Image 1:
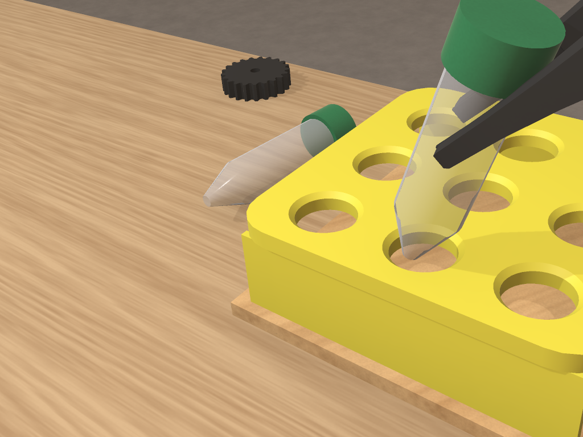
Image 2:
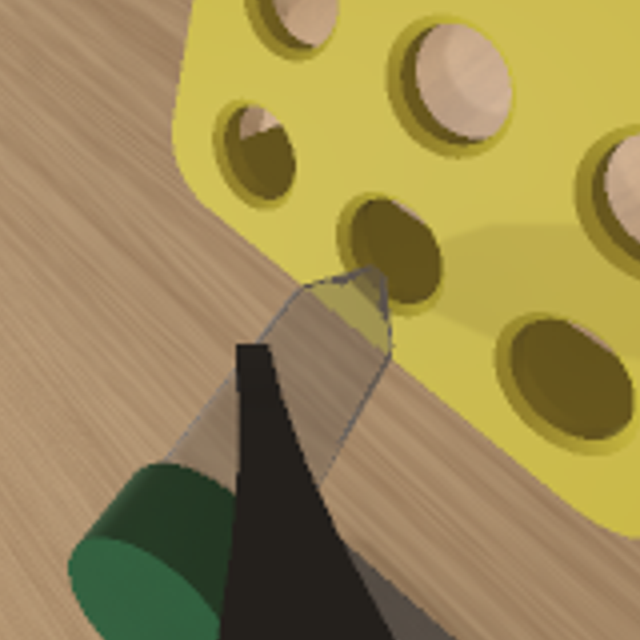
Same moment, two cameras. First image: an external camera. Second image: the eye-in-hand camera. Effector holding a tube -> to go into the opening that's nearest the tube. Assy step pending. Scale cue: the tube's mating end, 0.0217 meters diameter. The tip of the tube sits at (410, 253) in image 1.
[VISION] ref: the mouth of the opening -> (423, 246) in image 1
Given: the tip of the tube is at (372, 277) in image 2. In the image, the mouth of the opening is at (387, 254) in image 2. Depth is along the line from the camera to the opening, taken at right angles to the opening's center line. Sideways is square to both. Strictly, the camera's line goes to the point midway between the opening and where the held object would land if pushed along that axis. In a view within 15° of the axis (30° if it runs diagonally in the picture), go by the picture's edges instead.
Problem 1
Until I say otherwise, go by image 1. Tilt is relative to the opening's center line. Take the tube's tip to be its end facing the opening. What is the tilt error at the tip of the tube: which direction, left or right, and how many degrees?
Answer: Left, 16°
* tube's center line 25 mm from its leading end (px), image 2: (325, 348)
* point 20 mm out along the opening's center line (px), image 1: (424, 194)
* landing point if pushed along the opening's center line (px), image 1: (410, 256)
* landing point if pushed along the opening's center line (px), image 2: (375, 276)
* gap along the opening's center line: 1 mm
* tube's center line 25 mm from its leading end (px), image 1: (434, 198)
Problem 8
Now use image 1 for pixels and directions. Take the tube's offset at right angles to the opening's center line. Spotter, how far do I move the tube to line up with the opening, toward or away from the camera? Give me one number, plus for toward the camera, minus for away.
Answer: -5 mm
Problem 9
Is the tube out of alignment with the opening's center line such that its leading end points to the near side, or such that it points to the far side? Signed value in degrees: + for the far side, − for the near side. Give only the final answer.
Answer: 10
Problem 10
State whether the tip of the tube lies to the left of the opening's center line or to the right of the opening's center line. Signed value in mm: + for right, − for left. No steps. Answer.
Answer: -4
